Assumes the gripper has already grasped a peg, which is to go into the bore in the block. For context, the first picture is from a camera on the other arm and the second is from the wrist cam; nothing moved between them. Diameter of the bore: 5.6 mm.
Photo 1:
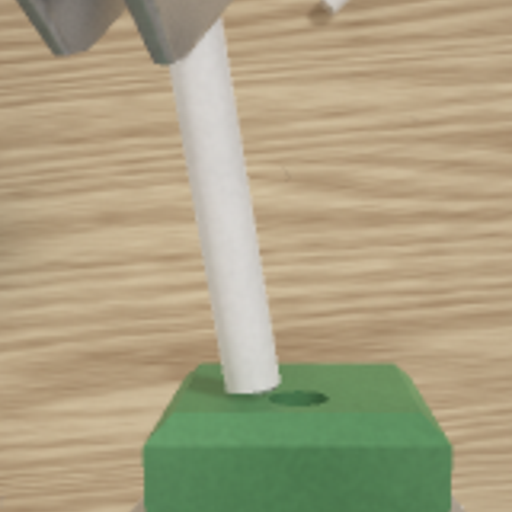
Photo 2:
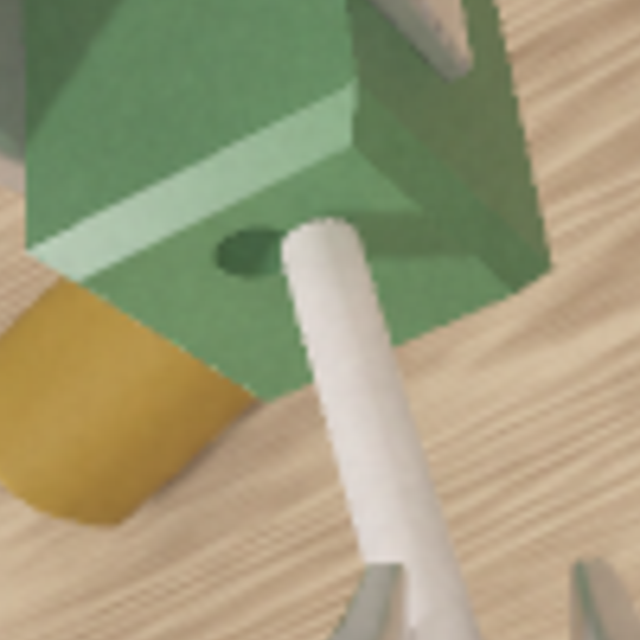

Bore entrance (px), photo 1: [298, 398]
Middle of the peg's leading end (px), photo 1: [254, 390]
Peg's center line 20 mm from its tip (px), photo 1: [216, 170]
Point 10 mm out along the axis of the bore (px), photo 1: [298, 289]
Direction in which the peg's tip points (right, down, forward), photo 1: [0.15, 0.96, 0.22]
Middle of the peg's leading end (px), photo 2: [318, 241]
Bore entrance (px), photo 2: [256, 253]
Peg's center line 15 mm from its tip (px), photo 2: [372, 428]
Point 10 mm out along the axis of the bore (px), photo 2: [268, 385]
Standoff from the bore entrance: 0.5 mm
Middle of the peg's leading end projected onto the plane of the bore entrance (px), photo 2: [317, 235]
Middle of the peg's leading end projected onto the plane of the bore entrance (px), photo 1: [254, 395]
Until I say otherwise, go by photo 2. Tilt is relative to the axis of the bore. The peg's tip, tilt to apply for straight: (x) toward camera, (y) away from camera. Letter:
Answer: x
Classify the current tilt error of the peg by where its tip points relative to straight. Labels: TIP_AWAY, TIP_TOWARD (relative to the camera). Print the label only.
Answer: TIP_AWAY
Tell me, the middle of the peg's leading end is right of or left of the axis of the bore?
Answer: Right
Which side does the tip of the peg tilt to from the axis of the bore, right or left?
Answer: Left
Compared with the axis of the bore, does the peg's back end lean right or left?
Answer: Right
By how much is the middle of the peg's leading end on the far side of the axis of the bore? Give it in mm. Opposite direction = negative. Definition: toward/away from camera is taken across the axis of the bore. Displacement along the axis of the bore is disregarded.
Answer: -1.3
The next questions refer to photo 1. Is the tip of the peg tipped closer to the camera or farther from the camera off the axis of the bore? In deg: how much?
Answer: 1° farther
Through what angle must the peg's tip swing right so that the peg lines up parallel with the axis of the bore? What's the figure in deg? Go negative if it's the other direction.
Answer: -9
